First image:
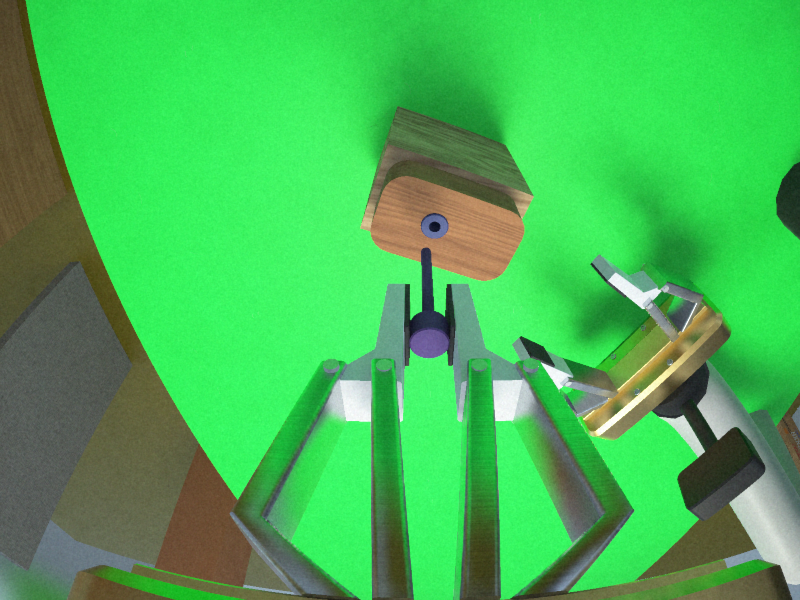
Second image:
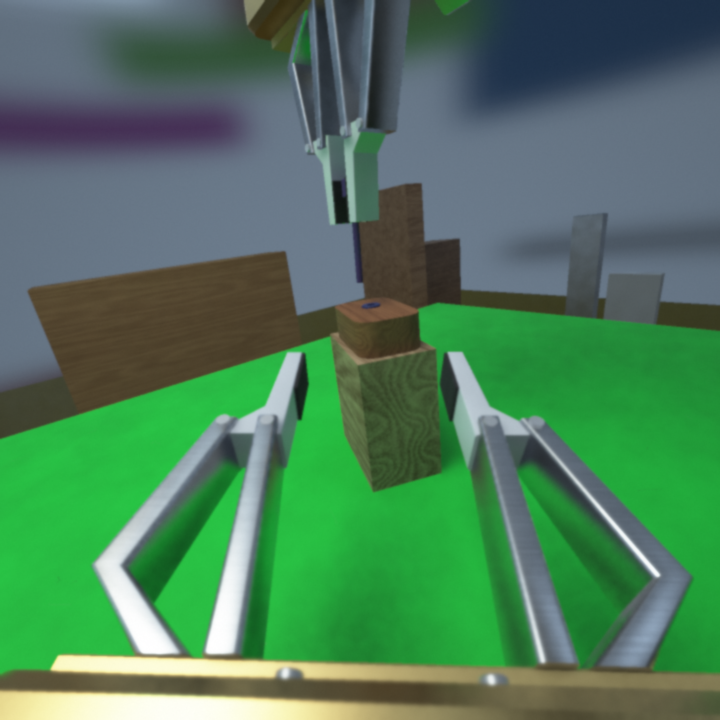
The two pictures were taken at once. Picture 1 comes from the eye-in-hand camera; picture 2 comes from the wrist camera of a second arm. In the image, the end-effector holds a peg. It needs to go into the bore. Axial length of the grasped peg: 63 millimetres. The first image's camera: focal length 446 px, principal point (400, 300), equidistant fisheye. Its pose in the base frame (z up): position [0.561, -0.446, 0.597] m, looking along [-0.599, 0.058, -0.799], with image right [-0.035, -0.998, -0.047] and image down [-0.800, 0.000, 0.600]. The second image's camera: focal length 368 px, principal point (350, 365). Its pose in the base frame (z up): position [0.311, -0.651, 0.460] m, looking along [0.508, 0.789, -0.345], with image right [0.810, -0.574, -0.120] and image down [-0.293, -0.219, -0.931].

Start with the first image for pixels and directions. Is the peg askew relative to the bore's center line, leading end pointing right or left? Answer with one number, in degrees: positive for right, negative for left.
-1
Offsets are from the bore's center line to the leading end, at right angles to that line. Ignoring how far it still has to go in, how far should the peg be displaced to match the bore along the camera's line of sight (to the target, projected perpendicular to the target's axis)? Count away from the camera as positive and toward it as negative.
-4.2 mm
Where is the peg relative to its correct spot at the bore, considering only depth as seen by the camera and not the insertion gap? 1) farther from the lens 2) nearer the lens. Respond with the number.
1
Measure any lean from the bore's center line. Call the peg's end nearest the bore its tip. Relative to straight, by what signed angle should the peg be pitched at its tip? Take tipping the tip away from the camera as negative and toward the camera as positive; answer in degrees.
+2°
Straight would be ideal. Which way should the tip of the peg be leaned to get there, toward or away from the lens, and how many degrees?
Toward the lens, 2°
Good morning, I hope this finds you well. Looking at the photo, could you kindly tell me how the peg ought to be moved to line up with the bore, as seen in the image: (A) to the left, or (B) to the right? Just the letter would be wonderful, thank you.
B
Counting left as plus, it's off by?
4.2 mm
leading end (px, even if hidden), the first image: (426, 251)
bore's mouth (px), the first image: (434, 226)
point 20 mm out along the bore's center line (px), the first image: (435, 248)
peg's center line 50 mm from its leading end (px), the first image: (428, 319)
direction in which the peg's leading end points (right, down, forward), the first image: [0.03, -0.57, 0.82]
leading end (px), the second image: (359, 282)
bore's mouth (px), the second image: (370, 304)
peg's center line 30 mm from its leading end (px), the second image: (356, 235)
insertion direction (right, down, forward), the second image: [0.12, 0.93, 0.35]
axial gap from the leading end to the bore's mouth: 15.4 mm
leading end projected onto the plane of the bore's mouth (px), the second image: (362, 305)
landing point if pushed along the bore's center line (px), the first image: (425, 235)
